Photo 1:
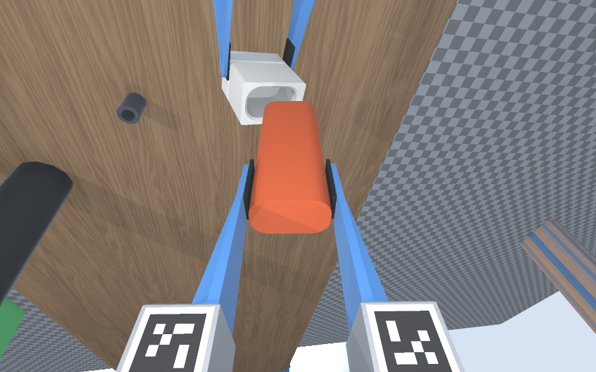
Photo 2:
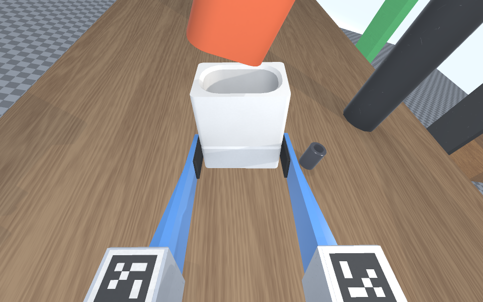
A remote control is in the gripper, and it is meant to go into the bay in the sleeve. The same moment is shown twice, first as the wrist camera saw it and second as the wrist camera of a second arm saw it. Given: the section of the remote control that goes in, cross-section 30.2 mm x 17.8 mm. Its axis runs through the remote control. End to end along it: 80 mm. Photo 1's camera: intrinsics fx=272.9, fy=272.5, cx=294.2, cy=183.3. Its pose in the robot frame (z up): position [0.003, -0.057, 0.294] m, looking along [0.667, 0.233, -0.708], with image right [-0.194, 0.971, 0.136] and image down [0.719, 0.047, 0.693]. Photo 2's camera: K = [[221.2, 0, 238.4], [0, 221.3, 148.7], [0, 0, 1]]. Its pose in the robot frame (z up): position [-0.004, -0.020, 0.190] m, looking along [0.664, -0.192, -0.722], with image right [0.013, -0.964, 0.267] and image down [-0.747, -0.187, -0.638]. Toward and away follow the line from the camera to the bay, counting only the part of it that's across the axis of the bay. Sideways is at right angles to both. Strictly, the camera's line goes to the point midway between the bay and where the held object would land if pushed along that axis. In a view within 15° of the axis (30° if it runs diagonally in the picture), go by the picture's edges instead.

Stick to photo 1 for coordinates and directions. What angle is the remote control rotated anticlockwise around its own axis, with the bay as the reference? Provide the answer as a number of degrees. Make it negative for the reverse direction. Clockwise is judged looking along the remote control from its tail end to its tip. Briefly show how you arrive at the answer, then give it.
Across its tip, its midline runs from (264, 115) to (315, 115)
Matched to the bay, that would run from (264, 110) to (314, 119)
So it's rolled about 11° anticlockwise
Final answer: 11

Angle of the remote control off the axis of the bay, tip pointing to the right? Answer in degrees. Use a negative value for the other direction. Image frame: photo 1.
17

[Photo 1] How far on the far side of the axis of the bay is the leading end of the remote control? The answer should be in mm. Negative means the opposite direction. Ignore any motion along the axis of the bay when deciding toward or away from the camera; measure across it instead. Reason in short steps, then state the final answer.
Photo 1: tip at (289, 115), bay at (273, 104)
Photo 2: tip at (226, 46), bay at (240, 77)
Let g be the gap along the axis, d the offset away from photo 1's camera, and s the offset to the right in photo 1
s ≈ 3.9 mm
In photo 1 it looks 10.8 mm out along the axis: 0.59 g + 0.8 d - 0.02 s = 10.8
In photo 2 it looks 11.6 mm out along the axis: 0.86 g + 0.39 d - 0.33 s = 11.6
Solving: g = 13.3 mm, d = 3.8 mm
Final answer: 3.8

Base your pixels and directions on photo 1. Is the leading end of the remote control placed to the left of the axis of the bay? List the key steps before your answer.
Tip at (289, 115), bay at (273, 104)
Gap along the axis ≈ 13.3 mm
Pushed straight in, it lands at (281, 104)
Its miss has a component of 6.4 px to the right
Scale that way ≈ 1.65 px/mm
Offset = 6.4 / 1.65 = 3.9 mm
Final answer: No

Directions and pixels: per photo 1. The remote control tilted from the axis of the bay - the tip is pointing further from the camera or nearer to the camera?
Further

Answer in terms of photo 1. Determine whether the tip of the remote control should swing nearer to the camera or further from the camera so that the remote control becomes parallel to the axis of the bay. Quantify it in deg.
18° nearer
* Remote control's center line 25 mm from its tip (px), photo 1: (289, 138)
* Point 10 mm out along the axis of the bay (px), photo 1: (279, 112)
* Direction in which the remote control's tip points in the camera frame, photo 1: [-0.02, -0.66, 0.75]
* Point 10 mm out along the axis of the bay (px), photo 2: (240, 54)
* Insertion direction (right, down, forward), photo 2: [0.02, 0.66, 0.75]
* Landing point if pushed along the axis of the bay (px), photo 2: (228, 77)
